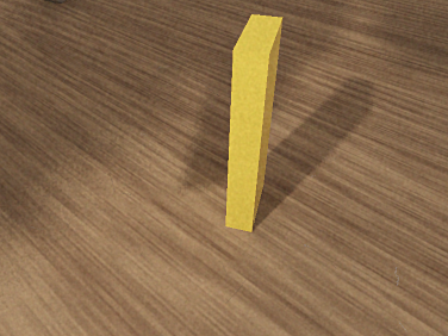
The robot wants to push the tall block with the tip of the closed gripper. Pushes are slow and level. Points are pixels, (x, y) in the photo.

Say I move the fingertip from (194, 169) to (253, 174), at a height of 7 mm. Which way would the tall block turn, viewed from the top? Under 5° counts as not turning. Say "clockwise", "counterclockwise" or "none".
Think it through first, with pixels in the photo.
In the photo, it goes mostly right.
The center of mass is at (251, 130). Projected to the push's height, it's at (246, 194).
The push's line passes above the center of mass.
Pushing right, above the center of mass, turns it clockwise.
Answer: clockwise
